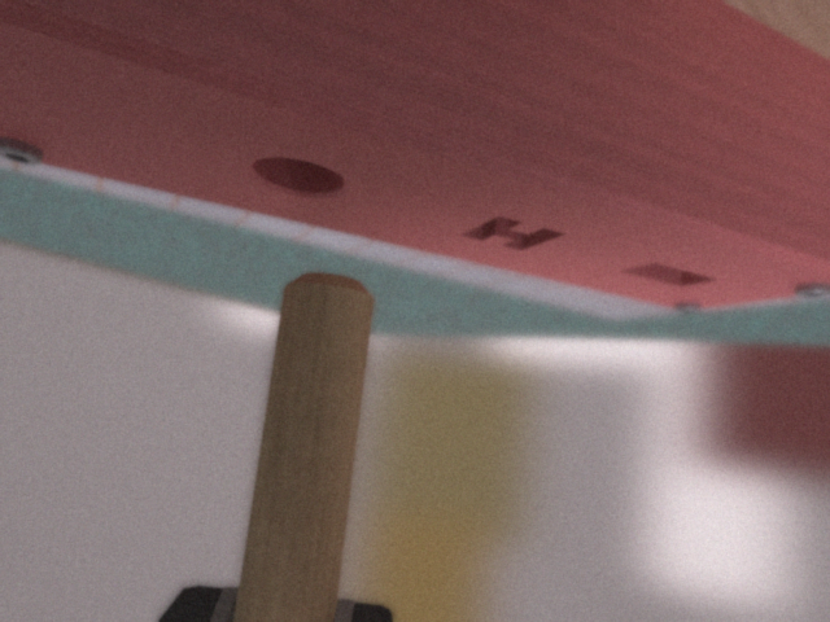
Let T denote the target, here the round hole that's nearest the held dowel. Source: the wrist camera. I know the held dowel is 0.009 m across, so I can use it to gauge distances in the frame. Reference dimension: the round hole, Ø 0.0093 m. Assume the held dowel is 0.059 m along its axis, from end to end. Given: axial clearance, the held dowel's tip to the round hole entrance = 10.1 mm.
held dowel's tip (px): (331, 279)
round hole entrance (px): (298, 179)
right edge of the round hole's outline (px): (343, 187)
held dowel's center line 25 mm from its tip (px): (295, 543)
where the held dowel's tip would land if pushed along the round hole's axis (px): (344, 183)
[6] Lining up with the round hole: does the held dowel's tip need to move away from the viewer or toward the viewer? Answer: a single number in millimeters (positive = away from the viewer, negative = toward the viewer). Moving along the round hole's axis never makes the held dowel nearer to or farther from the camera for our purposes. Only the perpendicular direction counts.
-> 1.2
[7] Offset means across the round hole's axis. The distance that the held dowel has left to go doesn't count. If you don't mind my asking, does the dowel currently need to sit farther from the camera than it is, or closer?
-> farther
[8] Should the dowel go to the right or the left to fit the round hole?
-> It should go to the left.
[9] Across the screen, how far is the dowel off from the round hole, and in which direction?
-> 4.6 mm to the right
